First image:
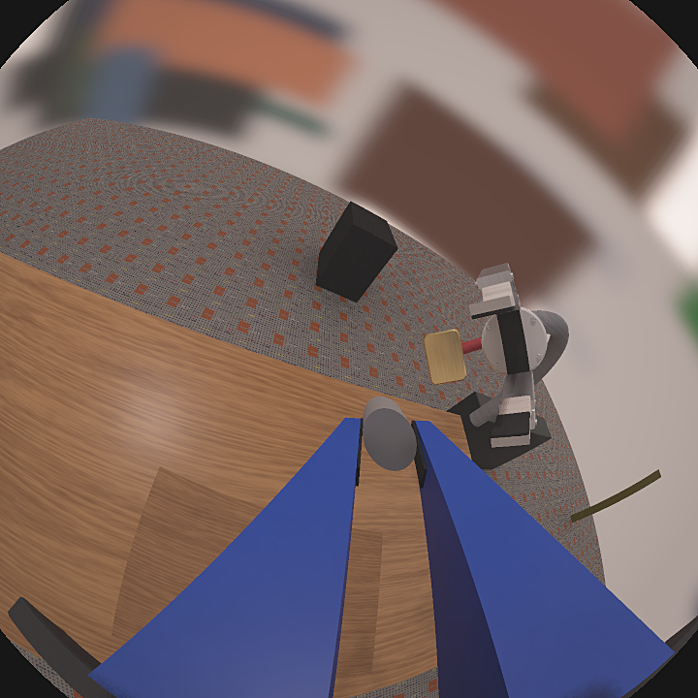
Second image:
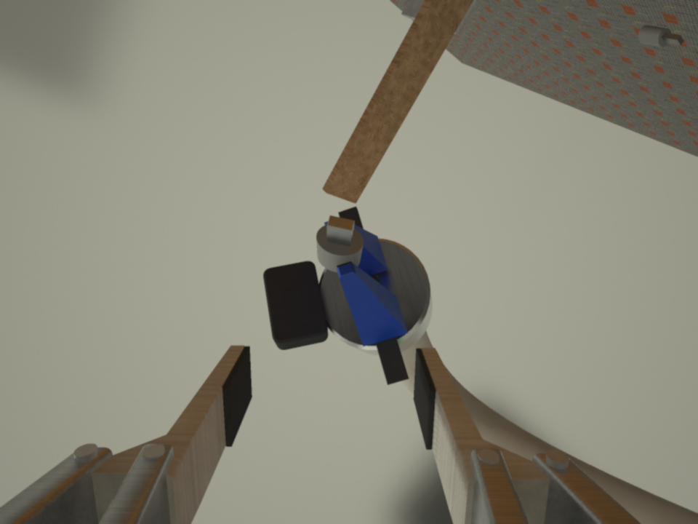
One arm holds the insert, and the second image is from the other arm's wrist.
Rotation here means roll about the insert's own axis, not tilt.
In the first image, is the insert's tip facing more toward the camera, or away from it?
Away
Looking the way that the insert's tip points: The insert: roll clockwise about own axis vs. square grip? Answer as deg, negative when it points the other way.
-28
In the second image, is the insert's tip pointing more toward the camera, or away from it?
Toward
